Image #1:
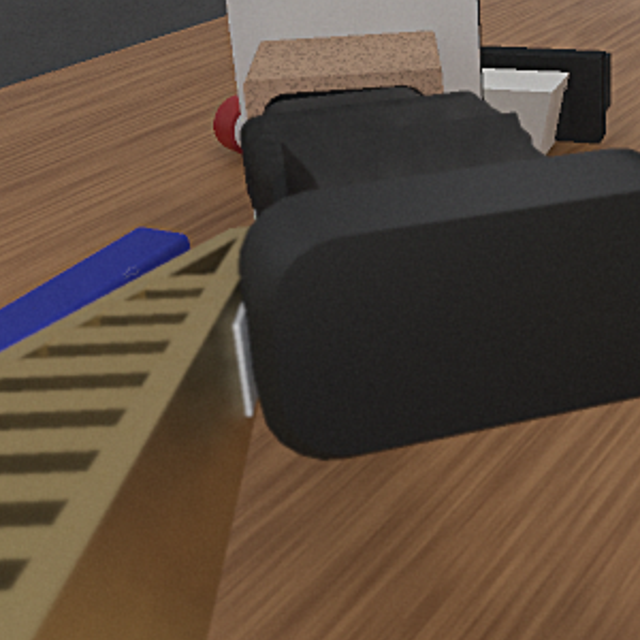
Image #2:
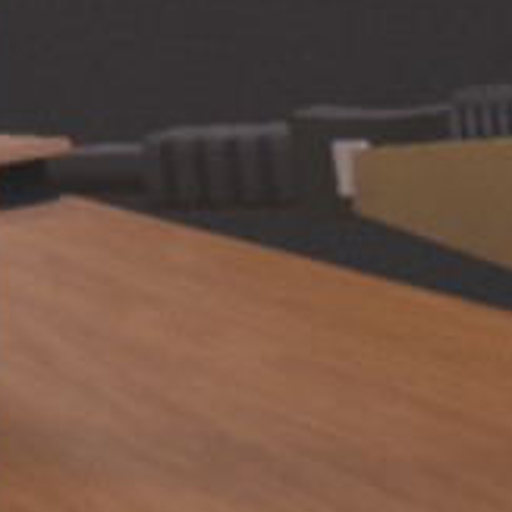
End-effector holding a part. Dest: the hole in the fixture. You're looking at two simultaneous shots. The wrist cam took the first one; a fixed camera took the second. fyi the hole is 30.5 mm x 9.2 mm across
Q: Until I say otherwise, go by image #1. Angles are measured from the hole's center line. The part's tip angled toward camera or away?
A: away

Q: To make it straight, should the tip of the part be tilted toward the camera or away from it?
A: The tip should be tilted 6° toward the camera.

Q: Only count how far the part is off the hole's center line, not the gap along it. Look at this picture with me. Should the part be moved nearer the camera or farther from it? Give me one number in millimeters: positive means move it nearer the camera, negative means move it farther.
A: -3 mm

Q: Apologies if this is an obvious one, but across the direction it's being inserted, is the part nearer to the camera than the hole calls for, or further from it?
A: nearer

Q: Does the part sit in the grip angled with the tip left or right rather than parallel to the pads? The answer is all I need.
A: left

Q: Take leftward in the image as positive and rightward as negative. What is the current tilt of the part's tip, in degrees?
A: 12°

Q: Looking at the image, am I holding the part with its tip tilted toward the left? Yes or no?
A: Yes

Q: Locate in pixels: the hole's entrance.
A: (346, 114)

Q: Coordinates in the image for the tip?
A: (342, 115)

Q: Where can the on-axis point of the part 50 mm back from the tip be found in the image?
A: (407, 198)

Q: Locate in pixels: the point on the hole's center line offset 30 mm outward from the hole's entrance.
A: (341, 172)

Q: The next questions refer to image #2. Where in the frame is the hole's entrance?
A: (27, 182)

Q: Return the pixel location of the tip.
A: (68, 170)

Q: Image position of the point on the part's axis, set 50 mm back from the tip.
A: (311, 163)

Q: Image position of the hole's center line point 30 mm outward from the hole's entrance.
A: (155, 192)

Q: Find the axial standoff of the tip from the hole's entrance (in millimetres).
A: 10 mm

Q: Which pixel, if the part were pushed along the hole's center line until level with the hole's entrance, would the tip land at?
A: (26, 167)

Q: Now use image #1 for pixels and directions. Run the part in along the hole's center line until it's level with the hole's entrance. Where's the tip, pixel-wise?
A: (343, 98)

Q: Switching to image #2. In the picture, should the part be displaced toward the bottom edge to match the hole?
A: Yes

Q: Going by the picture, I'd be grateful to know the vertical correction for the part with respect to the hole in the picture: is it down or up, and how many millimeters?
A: Down, 3 mm
